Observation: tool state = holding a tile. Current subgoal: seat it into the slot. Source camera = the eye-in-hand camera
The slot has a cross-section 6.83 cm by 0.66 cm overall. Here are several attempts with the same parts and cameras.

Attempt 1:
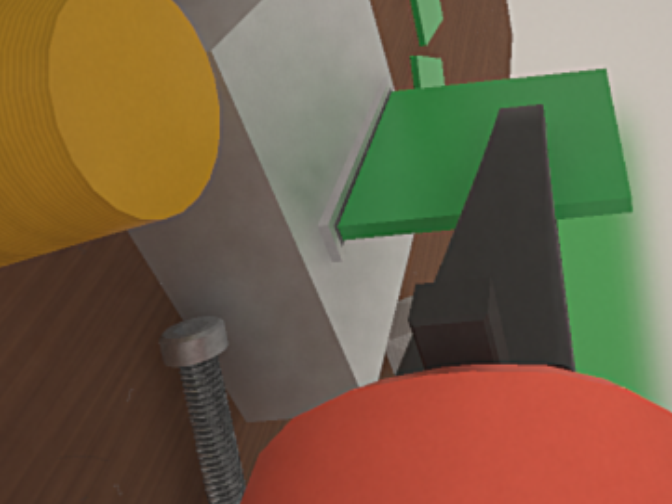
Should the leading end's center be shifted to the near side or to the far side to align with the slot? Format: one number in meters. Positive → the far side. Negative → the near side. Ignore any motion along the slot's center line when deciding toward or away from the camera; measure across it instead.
0.0000
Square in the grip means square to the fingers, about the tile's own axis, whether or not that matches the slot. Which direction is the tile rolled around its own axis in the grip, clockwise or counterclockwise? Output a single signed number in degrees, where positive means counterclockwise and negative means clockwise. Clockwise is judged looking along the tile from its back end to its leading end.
0
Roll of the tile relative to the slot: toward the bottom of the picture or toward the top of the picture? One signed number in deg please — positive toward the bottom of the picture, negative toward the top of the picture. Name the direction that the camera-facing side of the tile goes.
0
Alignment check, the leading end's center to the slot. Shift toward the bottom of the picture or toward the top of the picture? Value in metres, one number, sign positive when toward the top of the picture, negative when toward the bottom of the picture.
0.0000
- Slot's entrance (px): (370, 155)
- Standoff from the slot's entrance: 0.0002 m

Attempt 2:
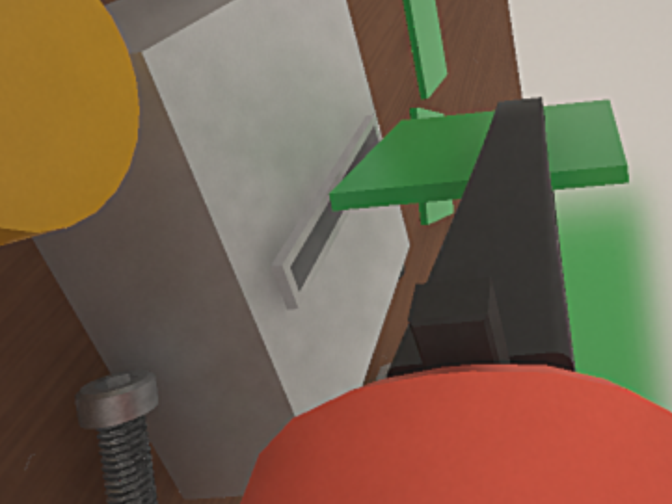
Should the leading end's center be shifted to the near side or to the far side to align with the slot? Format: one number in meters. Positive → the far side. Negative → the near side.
-0.0169
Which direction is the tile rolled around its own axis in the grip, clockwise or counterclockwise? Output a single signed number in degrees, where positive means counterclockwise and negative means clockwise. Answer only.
-16
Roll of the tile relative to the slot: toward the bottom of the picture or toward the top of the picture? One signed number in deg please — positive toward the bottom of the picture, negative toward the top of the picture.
-10
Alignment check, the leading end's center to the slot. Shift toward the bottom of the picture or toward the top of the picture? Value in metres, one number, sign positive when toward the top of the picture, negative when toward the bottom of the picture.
-0.0087
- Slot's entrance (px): (343, 193)
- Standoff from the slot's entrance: 0.0024 m

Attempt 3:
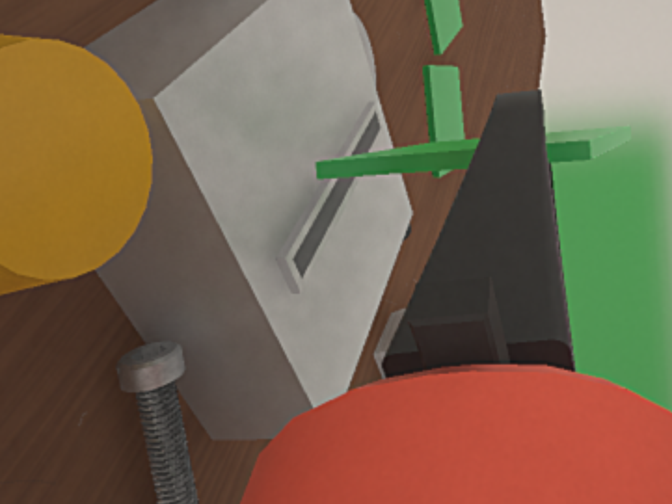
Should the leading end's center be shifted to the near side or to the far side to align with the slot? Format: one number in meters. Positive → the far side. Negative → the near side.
-0.0093
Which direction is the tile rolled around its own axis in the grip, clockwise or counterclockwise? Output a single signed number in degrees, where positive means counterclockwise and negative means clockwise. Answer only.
-29
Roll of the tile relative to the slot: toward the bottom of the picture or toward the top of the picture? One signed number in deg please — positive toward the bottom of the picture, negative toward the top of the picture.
-30
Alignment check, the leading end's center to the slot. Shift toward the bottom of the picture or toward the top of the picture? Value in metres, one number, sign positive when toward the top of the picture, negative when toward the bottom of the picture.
-0.0064
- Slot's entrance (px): (344, 182)
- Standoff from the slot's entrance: 0.0083 m

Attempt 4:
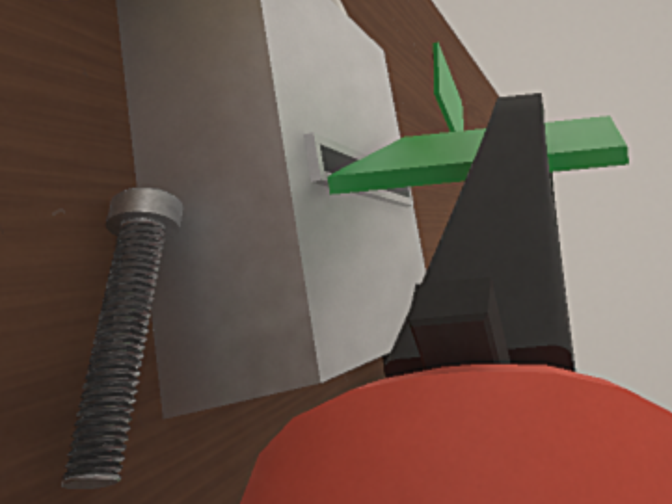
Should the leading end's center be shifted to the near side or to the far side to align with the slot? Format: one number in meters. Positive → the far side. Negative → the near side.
0.0021
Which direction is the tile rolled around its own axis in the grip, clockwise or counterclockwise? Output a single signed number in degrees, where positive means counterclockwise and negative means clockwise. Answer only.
-25
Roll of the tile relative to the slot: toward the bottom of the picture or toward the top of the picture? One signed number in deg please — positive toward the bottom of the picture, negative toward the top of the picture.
19
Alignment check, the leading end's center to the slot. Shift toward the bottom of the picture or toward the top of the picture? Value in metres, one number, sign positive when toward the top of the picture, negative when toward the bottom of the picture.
-0.0041
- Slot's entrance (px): (373, 175)
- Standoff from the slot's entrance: 0.0015 m

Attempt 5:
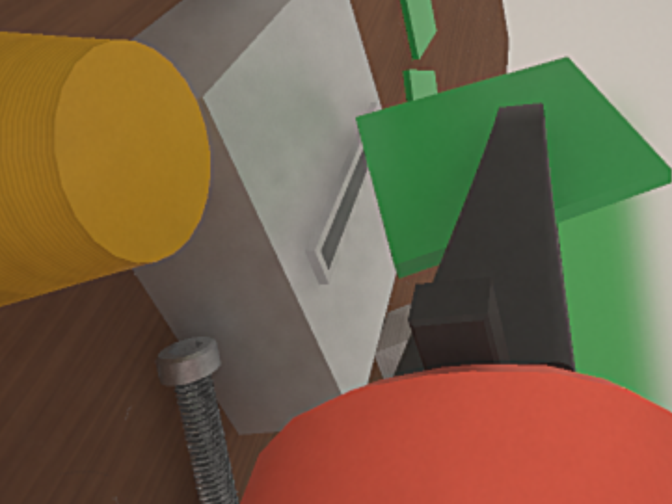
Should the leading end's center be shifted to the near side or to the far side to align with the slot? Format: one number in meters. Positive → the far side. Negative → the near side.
0.0204
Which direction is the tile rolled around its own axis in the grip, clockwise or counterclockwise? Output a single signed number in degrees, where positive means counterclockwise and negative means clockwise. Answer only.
3
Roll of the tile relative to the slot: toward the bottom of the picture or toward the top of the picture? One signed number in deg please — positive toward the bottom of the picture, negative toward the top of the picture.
3
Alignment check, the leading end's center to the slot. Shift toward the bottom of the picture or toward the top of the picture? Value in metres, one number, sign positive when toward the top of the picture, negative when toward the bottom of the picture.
0.0023
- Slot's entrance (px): (357, 179)
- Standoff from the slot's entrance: 0.0114 m

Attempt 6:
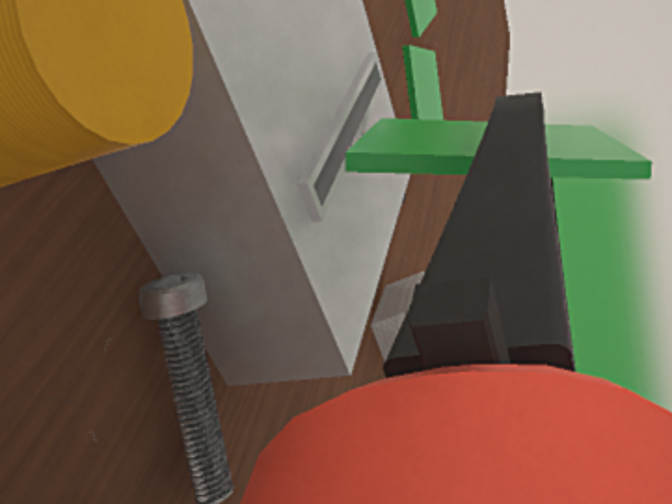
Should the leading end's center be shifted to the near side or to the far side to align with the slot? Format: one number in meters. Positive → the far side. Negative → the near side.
0.0093
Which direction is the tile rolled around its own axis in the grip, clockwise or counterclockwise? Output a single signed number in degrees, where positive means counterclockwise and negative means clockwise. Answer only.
-23
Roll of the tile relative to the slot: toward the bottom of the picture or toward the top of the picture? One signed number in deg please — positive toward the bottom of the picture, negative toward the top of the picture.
-23
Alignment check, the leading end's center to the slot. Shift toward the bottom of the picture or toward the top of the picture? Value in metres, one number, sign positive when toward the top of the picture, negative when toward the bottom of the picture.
0.0049
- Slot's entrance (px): (353, 123)
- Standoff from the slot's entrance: 0.0062 m

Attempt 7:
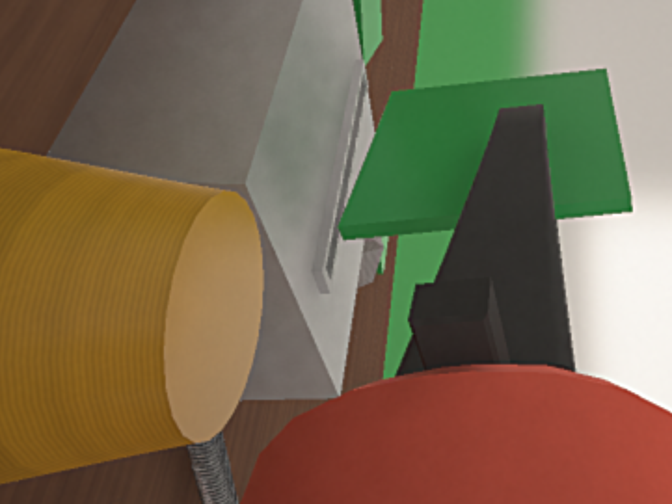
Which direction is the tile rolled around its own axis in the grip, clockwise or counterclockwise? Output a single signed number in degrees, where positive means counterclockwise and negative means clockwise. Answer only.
0
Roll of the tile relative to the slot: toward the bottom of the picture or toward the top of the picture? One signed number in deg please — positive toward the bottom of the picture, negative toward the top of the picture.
-17
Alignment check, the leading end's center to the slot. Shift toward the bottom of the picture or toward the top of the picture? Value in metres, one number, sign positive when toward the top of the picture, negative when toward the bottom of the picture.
-0.0027
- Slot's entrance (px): (348, 164)
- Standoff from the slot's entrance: 0.0058 m

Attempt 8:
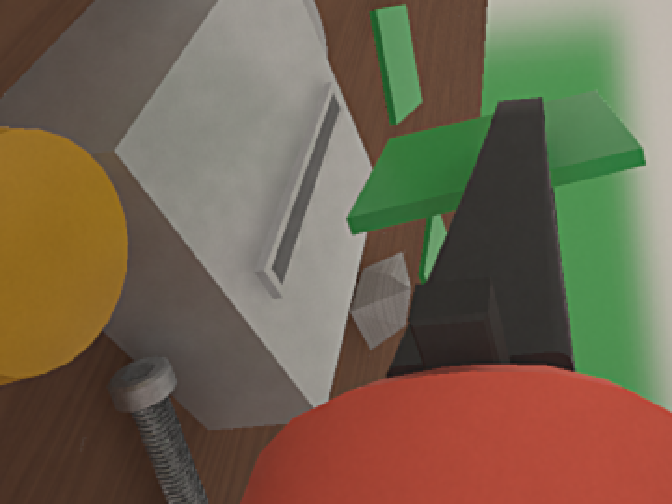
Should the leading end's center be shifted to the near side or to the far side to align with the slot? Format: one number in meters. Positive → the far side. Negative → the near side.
0.0027
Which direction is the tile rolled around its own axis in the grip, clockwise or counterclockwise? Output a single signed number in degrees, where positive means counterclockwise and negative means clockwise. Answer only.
-16
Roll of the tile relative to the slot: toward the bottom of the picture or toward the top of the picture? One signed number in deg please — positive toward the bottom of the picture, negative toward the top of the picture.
-25
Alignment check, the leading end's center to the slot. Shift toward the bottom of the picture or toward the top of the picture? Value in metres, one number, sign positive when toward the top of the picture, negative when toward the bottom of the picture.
0.0025
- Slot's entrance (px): (311, 176)
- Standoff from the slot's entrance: 0.0184 m
